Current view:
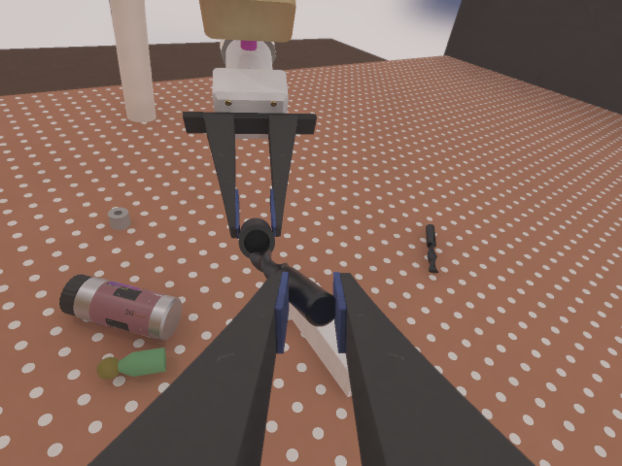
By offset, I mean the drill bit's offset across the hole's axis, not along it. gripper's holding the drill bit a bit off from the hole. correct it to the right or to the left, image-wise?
to the left

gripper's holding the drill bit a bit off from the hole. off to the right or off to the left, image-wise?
to the right

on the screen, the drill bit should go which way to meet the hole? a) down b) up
b

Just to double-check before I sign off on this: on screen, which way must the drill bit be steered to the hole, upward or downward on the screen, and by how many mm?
Upward, 4 mm

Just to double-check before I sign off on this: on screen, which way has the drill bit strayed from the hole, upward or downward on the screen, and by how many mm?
Downward, 4 mm

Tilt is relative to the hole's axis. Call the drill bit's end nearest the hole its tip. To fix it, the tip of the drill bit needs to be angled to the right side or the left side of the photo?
It needs to be angled to the right side.
